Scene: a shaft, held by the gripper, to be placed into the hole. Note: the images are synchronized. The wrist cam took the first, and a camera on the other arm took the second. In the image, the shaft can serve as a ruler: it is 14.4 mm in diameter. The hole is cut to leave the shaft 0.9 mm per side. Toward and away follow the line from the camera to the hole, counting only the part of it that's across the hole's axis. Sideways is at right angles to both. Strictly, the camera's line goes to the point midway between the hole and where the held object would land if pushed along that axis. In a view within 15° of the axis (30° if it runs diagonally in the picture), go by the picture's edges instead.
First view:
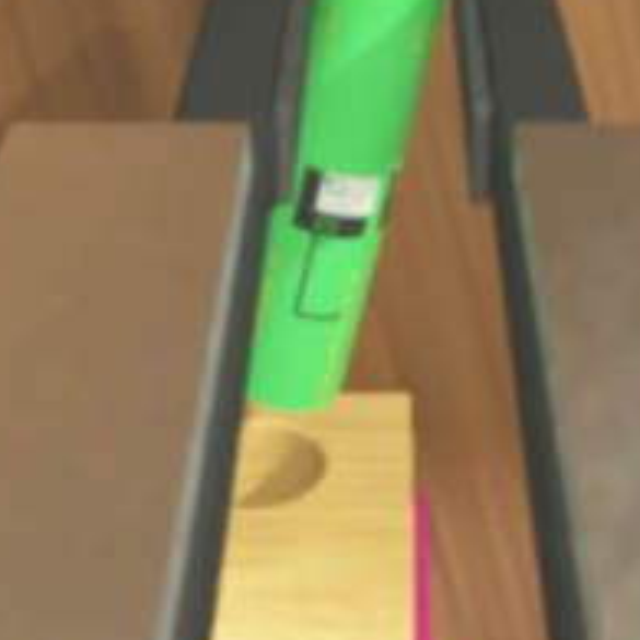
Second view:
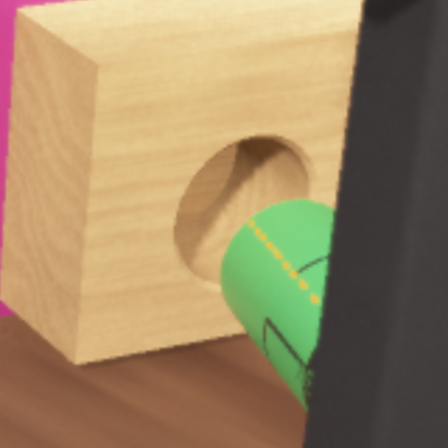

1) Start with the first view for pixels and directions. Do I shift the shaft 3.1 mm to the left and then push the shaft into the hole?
No. Tilt the shaft's tail end 13° to the left and 2° away from the viewer, pivoting on its tip. Then make that move, and push it straight in.
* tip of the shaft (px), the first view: [282, 373]
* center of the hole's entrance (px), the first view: [259, 461]
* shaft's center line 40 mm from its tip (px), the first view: [357, 85]
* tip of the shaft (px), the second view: [289, 266]
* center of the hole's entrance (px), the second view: [246, 214]
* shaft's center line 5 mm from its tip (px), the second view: [306, 287]
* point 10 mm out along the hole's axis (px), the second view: [300, 252]
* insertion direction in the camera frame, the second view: [-0.44, -0.49, 0.76]
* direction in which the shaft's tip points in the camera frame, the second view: [-0.22, -0.51, 0.83]
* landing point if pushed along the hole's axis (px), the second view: [221, 217]
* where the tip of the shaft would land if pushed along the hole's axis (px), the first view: [284, 462]
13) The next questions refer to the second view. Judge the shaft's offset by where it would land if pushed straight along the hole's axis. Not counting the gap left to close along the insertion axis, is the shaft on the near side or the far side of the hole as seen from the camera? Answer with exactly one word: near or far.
near
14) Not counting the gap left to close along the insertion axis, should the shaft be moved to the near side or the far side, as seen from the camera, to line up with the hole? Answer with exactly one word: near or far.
far
